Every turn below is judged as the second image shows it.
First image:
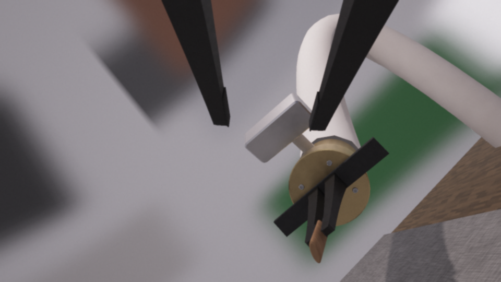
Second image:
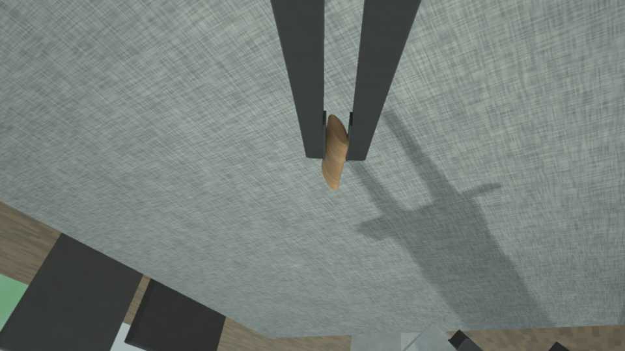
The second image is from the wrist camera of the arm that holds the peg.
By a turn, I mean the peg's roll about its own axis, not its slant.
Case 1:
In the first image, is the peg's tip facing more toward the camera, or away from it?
toward

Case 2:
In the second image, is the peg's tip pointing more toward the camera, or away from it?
away

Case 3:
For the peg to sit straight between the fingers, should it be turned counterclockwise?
no
